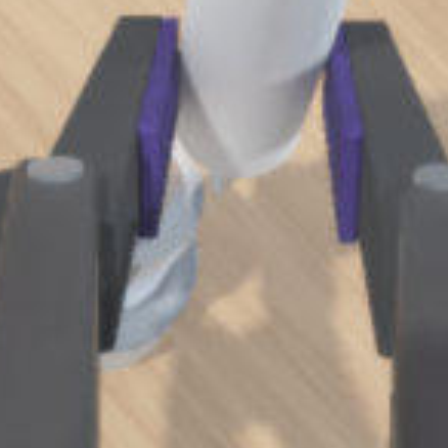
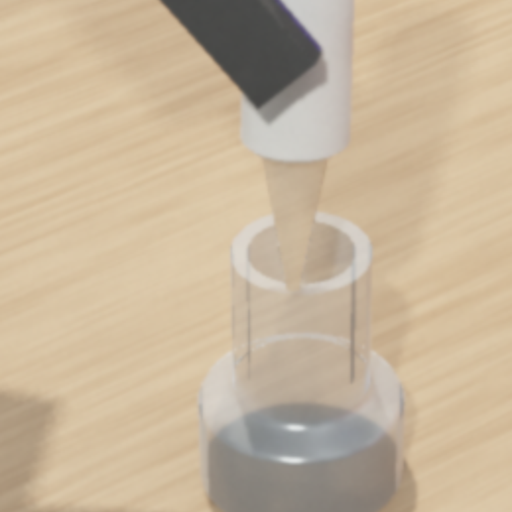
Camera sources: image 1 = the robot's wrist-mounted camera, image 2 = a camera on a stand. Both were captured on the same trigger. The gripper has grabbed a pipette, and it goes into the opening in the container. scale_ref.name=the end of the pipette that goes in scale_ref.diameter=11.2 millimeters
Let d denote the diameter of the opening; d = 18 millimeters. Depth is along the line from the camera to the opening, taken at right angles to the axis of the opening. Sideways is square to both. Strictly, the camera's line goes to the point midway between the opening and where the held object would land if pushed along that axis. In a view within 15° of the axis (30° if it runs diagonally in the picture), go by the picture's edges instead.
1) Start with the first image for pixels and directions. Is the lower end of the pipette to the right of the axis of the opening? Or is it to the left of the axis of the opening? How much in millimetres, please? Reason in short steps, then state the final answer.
Bottom at [221, 187], opening at [127, 188]
Gap along the axis ≈ 2.7 mm
Pushed straight in, it lands at [216, 193]
Its miss has a component of 79.8 px to the right
Scale that way ≈ 6.71 px/mm
Offset = 79.8 / 6.71 = 11.9 mm
=> 11.9 mm right
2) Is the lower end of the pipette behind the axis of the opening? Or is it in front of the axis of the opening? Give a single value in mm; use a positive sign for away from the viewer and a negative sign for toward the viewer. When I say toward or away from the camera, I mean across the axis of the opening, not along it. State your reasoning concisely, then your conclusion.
The first image: bottom at [221, 187], opening at [127, 188]
The second image: bottom at [292, 287], opening at [301, 251]
Let g be the gap along the axis, d the offset away from the first image's camera, and s the offset to the right in the first image
s ≈ 11.9 mm
In the first image it looks 6.4 mm out along the axis: 0.37 g + 0.92 d - 0.07 s = 6.4
In the second image it looks -5.8 mm out along the axis: 0.81 g - 0.34 d - 0.48 s = -5.8
Solving: g = 2.7 mm, d = 6.8 mm
=> 6.8
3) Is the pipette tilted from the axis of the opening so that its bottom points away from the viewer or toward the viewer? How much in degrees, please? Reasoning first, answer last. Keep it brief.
If it were straight, the pipette would be seen about 24° from end-on
It's seen about 21° from end-on
Its back end leans 24 - 21 = 3° toward the viewer, so its bottom points away from the viewer
=> 3° away
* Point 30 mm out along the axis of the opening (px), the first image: [166, 110]
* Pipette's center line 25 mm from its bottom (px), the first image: [236, 122]
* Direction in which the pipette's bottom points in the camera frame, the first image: [-0.10, 0.38, 0.92]
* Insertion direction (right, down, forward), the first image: [-0.25, 0.37, 0.89]
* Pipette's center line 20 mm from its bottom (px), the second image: [294, 175]
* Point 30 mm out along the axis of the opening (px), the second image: [301, 98]
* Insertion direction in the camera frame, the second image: [-0.03, 0.83, 0.56]
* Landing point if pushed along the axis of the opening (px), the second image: [292, 301]
